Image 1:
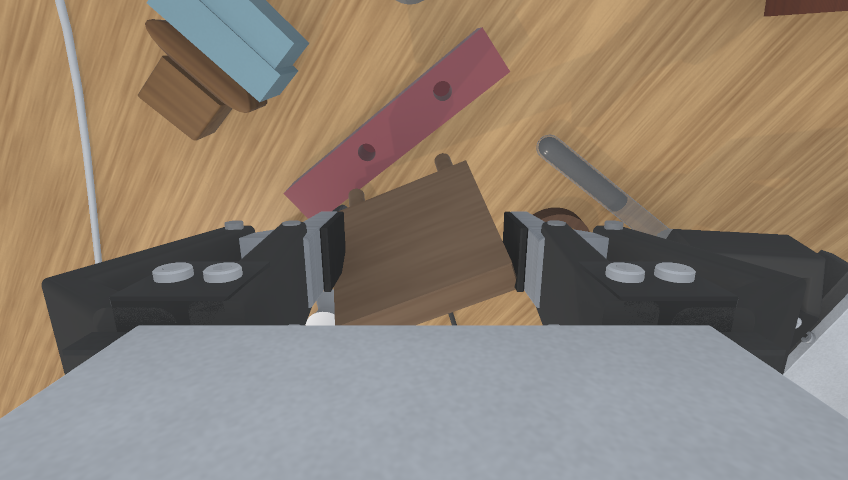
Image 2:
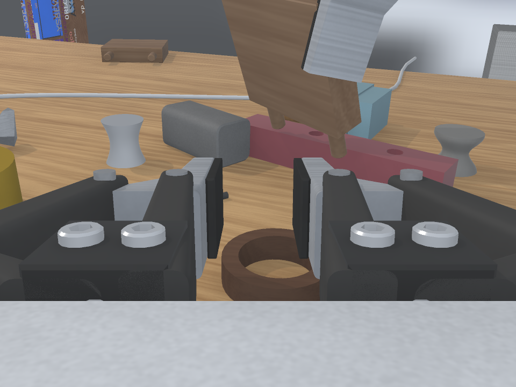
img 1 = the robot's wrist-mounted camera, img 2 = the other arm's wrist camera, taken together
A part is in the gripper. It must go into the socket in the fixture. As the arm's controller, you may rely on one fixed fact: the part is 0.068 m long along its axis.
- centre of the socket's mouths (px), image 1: x=403, y=122
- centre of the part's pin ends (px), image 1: x=398, y=176
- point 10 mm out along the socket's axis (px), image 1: x=402, y=127
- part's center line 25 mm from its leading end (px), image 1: x=407, y=215
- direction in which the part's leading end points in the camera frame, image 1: [-0.18, -0.70, 0.69]
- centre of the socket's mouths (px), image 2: x=353, y=142
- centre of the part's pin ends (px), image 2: x=307, y=139
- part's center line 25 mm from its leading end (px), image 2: x=297, y=90
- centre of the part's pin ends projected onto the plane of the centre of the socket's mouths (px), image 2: x=306, y=143
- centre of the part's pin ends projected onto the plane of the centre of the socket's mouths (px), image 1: x=398, y=175

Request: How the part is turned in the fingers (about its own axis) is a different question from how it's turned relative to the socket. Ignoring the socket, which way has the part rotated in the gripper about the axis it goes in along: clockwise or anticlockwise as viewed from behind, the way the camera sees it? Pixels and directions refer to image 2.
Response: anticlockwise

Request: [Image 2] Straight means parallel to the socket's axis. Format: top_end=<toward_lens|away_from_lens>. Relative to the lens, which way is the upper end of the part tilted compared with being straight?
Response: top_end=toward_lens

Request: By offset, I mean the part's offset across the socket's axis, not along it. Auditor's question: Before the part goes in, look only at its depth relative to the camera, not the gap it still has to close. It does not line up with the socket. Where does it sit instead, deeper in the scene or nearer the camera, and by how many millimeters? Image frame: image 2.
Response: Nearer the camera, 7.2 mm

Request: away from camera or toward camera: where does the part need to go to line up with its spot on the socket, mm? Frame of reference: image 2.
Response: away from camera, 7.2 mm

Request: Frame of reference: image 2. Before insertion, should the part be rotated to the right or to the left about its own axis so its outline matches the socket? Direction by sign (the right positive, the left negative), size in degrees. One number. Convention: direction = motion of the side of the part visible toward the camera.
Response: +17

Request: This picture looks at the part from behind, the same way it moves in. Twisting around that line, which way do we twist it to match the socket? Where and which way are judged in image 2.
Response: Counterclockwise.

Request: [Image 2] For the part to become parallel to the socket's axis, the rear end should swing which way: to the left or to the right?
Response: right

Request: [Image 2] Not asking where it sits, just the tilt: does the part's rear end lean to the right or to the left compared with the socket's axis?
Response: left
